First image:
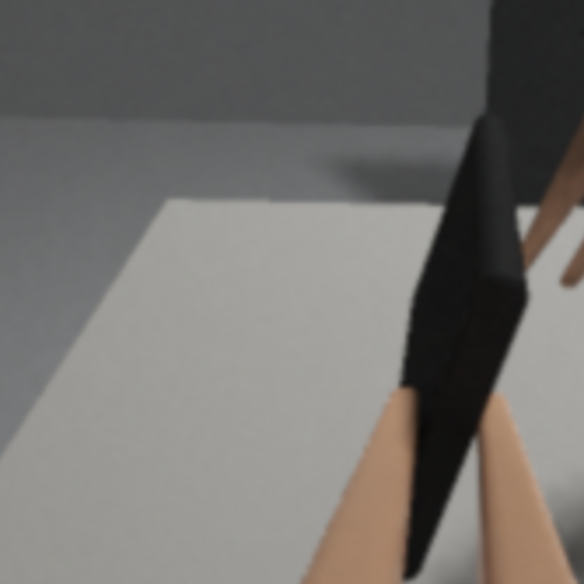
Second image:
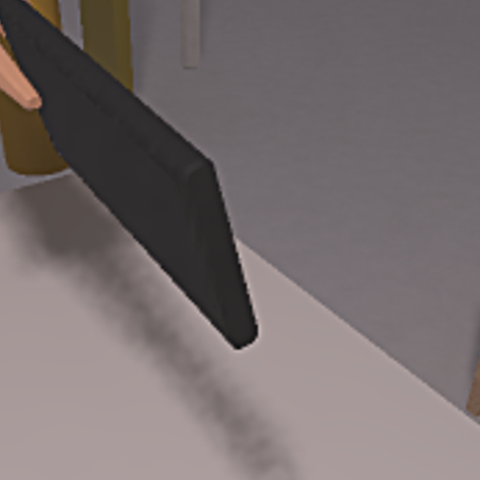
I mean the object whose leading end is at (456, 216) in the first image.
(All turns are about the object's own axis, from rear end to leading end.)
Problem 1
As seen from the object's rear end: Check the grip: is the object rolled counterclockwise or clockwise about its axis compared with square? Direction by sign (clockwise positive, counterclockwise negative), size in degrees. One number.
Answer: 17
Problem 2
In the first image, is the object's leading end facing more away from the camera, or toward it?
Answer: Away
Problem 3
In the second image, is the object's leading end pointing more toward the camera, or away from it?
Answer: Toward
